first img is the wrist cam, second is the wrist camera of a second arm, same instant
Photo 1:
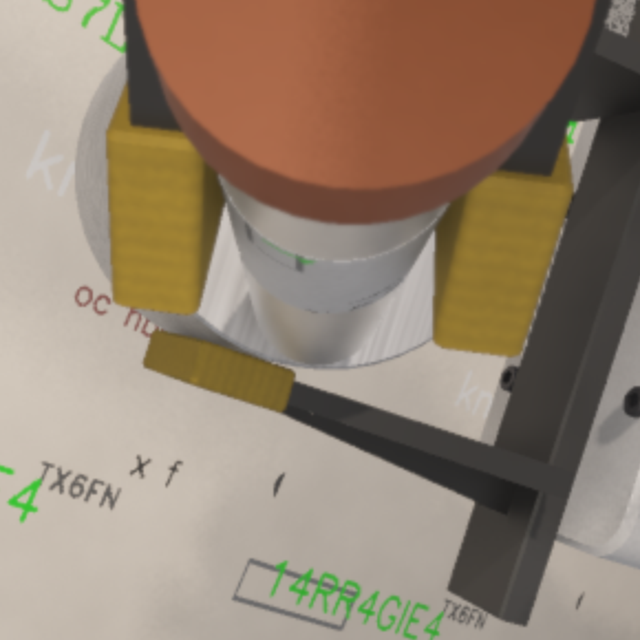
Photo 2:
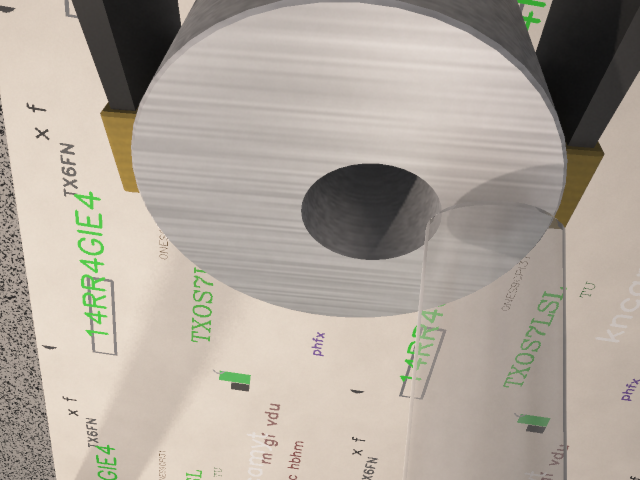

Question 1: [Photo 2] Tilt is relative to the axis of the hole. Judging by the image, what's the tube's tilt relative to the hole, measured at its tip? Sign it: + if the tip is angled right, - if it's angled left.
8°
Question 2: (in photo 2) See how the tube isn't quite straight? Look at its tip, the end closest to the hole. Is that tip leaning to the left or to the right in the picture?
Right
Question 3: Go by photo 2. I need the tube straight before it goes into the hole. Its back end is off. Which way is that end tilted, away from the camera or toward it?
Away from the camera.
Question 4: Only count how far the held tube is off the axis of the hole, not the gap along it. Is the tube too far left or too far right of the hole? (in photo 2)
right
